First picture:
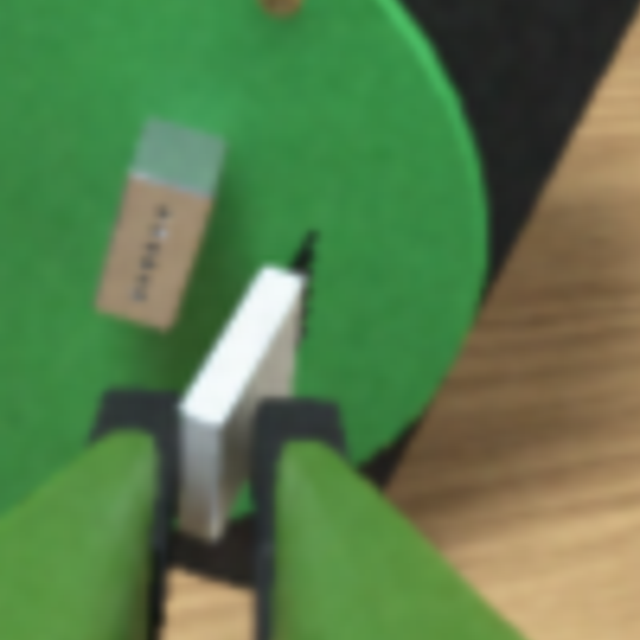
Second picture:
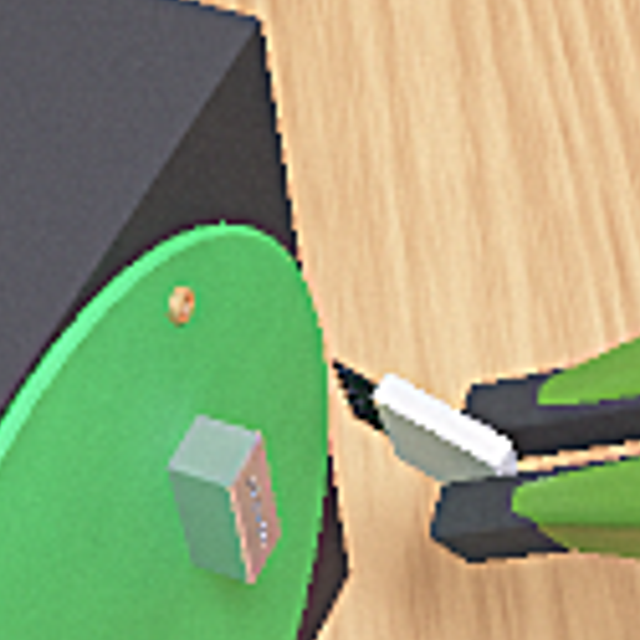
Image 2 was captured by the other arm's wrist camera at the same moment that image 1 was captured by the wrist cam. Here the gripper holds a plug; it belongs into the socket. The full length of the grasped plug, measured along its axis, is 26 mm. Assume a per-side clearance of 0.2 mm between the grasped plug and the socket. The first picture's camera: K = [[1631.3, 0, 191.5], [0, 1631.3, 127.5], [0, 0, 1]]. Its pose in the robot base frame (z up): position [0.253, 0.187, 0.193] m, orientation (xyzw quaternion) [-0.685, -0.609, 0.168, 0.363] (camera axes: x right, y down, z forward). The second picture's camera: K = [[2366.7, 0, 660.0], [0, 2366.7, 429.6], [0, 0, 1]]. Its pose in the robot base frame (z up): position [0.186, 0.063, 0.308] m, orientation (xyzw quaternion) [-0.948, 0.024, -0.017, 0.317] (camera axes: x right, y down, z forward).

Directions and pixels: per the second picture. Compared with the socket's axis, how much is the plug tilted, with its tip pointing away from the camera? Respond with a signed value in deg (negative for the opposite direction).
7

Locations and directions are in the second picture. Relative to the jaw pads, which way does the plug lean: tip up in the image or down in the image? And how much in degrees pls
up, 21°

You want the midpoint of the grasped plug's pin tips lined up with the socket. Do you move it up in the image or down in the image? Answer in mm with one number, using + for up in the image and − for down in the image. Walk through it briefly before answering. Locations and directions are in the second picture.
Tip at x=342, y=388, socket at x=258, y=511
Gap along the axis ≈ 5.4 mm
Pushed straight in, it lands at x=302, y=376
Its miss has a component of 142.3 px up in the image
Scale that way ≈ 8.19 px/mm
Offset = 142.3 / 8.19 = 17.4 mm
Final answer: -17.4

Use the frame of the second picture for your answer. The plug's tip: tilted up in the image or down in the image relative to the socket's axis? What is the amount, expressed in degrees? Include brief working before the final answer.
Tip at x=342, y=388
20 mm back along its center line: x=475, y=463
If it were straight, that would be at x=494, y=433
The difference has a component of 34.8 px down in the image
At about 8.32 px/mm, that's 34.8 / 8.32 = 4.2 mm
Its back end leans asin(4.2 / 20) = 12° that way, so its tip points up in the image
Final answer: up, 12°

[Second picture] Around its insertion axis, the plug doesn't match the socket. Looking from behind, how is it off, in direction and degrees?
Counter-clockwise by 11°

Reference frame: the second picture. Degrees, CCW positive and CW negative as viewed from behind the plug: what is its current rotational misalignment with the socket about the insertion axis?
11°

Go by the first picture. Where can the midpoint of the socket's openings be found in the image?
x=150, y=256

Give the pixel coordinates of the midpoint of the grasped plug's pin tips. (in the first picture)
x=308, y=282

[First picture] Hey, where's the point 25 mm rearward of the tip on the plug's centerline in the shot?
x=200, y=473

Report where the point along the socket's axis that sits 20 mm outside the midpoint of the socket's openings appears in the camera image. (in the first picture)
x=105, y=411

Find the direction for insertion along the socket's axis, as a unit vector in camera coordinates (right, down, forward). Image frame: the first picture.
[0.19, -0.65, 0.73]

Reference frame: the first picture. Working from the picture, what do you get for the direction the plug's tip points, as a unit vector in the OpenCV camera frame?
[0.41, -0.58, 0.70]

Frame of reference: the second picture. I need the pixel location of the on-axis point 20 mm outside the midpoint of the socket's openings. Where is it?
x=409, y=558

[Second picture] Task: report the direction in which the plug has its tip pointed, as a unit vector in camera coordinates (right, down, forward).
[-0.83, -0.46, 0.31]

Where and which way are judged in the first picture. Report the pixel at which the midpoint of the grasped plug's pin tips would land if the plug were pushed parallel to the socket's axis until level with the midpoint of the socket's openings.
x=315, y=242
